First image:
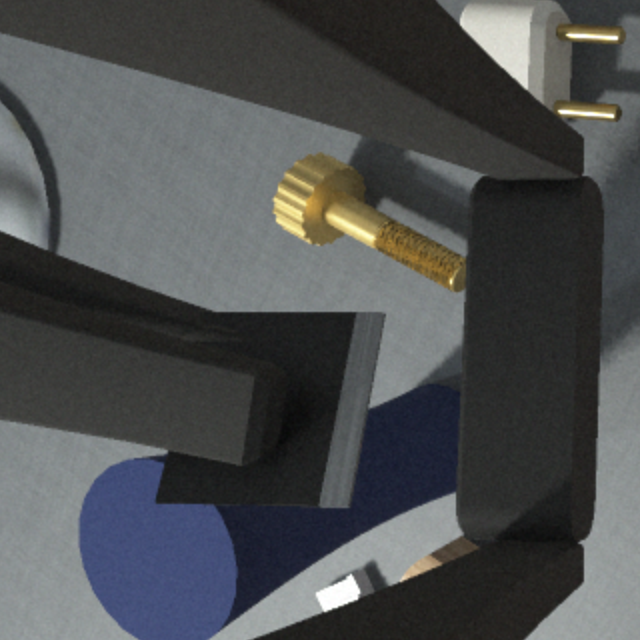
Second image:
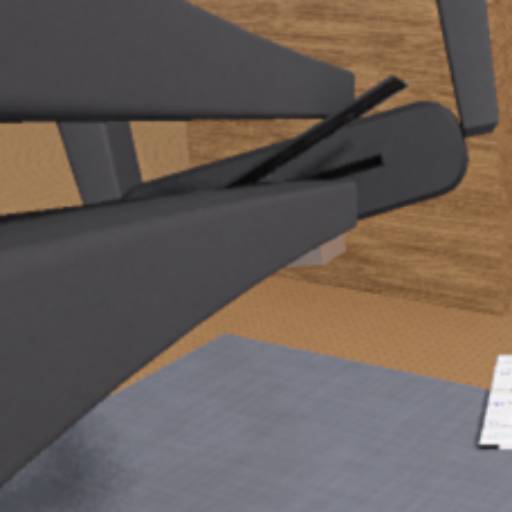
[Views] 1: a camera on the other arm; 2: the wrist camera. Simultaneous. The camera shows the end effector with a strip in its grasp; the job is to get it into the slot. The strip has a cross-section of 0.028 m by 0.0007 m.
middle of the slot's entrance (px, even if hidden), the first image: x=477, y=349
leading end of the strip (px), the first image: x=367, y=406
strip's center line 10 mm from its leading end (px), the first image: x=297, y=405
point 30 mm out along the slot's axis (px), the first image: x=273, y=347
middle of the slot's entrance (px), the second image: x=284, y=189
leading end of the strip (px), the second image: x=319, y=140
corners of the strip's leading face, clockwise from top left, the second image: x=231, y=194, x=403, y=83, x=406, y=87, x=234, y=198
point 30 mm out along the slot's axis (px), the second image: x=243, y=202
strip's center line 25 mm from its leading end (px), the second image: x=290, y=144
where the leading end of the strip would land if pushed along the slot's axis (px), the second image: x=332, y=139
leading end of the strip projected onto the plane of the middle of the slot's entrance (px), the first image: x=462, y=408
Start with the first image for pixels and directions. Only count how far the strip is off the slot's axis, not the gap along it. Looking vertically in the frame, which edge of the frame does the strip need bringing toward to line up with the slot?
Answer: The top edge
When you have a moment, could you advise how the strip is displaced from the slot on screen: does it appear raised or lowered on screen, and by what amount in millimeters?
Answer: Lowered, 8.2 mm
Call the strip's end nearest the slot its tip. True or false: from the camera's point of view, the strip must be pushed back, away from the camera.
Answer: True
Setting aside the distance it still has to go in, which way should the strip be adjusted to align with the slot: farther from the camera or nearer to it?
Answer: Farther
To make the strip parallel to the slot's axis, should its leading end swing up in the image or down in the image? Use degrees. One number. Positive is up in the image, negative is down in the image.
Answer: 0
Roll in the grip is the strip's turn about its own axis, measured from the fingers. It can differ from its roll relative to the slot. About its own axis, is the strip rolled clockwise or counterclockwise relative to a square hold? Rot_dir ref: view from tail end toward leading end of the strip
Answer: counterclockwise
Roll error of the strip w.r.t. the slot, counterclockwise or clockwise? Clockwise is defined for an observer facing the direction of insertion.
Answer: counterclockwise
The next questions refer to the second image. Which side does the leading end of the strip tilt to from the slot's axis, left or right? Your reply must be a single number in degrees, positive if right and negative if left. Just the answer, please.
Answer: 0
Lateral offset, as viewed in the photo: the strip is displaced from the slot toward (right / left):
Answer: Right
